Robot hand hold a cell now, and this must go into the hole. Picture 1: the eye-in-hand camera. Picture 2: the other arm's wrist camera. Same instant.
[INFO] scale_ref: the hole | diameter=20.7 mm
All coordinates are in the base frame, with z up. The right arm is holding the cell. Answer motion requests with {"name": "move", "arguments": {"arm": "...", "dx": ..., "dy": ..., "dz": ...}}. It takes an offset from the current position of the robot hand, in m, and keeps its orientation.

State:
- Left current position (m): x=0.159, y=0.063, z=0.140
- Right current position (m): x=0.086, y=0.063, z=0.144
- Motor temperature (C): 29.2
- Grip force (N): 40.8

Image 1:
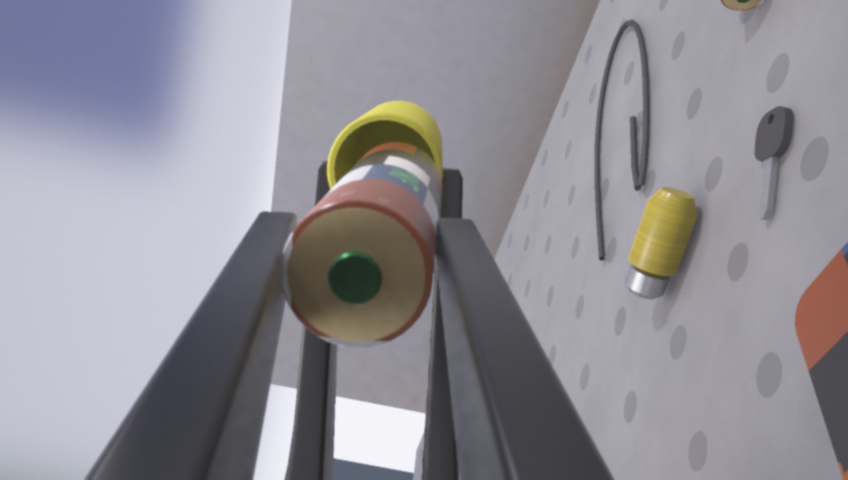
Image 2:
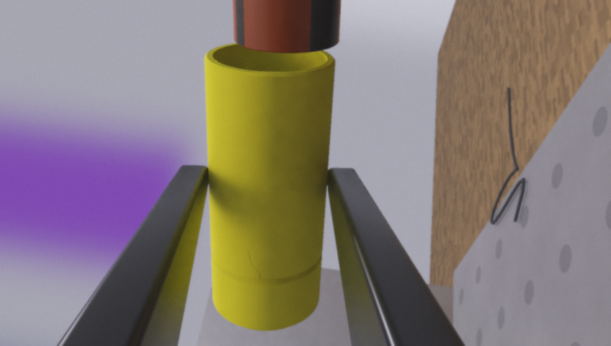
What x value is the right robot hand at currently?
0.086
